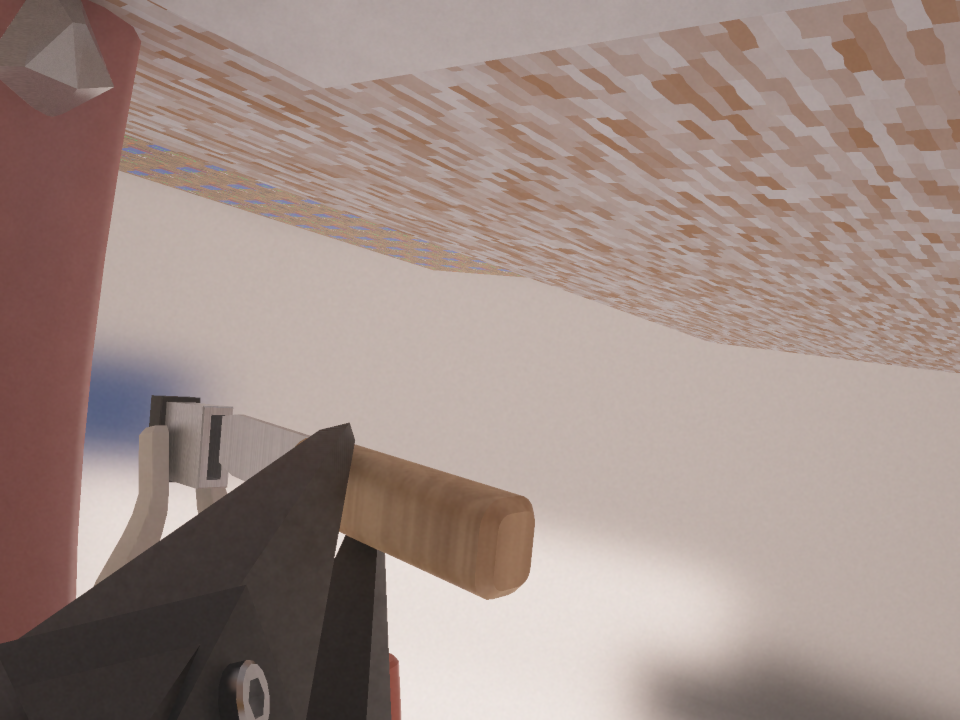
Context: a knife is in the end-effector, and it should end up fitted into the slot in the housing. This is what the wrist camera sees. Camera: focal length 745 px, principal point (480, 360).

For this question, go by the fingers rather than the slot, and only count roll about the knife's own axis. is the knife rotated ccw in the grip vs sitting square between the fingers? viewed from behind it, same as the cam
no
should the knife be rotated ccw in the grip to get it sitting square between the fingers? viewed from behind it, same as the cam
yes
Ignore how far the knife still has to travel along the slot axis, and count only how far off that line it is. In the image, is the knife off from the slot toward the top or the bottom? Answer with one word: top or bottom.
top
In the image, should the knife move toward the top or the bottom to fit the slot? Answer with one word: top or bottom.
bottom
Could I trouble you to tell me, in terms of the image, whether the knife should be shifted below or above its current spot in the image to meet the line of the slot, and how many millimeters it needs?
Below, 2.3 mm
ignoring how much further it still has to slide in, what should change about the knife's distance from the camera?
make it farther
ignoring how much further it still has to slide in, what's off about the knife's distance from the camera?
it's too close
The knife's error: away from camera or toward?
Toward the camera.
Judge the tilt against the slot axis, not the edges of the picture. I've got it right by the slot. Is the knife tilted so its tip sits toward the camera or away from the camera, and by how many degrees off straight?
Tip toward the camera, 3.1°
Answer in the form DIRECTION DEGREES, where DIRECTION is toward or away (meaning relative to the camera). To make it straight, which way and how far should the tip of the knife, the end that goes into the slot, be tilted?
away 3.1
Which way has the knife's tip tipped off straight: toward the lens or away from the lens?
Toward the lens, by 3.1°.
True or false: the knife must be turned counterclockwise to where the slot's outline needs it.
False
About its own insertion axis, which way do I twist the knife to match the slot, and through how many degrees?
Clockwise, through 2.2 degrees.
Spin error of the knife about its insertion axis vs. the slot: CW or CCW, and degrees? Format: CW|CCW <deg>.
CCW 2.2
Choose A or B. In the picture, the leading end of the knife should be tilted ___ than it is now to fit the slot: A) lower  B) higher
A
